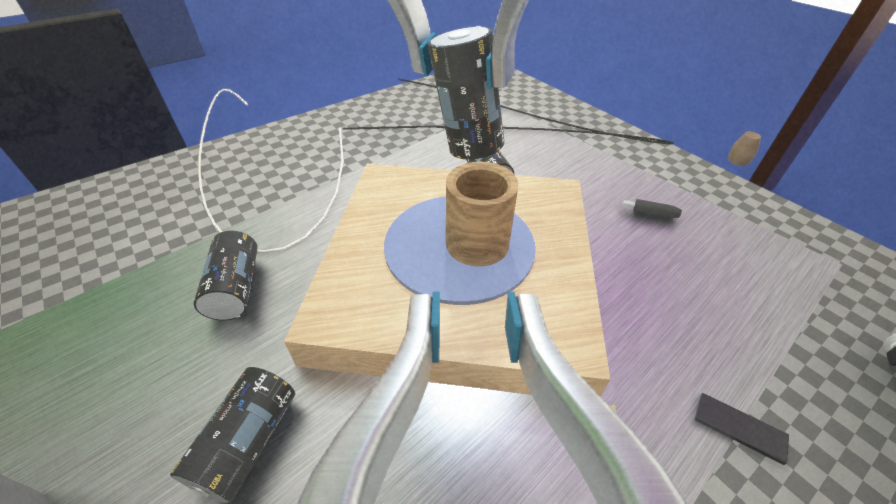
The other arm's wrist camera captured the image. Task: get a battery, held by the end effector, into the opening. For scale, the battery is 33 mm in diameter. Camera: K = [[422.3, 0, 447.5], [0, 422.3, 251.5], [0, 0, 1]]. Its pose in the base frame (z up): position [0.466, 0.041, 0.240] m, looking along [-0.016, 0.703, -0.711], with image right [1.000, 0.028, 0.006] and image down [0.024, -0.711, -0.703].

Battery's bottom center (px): (476, 146)
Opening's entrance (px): (482, 181)
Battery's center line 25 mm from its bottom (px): (470, 105)
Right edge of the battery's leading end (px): (504, 142)
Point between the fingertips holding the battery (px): (462, 74)
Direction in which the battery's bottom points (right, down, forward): [0.19, 0.76, 0.62]
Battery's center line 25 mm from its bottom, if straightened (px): (479, 106)
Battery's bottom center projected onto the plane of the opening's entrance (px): (474, 185)
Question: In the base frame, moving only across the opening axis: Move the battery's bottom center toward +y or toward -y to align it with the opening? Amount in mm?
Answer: 3.6 mm +y
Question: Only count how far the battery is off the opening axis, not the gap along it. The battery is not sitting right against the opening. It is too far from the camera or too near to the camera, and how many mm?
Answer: Too near to the camera, by 3.9 mm.
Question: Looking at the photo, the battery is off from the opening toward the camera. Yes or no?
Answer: Yes
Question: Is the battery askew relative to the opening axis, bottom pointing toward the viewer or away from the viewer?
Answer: Toward
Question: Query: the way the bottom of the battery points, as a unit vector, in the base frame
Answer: [0.20, -0.10, -0.98]
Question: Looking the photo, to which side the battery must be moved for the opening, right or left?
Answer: Right
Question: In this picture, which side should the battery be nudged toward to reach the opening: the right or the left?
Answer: It should be nudged toward the right.
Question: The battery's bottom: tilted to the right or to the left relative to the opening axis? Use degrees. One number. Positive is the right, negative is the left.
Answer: 11.7
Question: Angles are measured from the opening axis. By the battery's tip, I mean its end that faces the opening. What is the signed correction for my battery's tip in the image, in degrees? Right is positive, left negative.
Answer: -11.7°
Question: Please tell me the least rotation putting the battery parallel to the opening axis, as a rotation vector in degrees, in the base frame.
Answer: [6, 11, 0]
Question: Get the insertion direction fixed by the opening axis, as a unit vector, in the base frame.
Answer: [0.00, 0.00, -1.00]
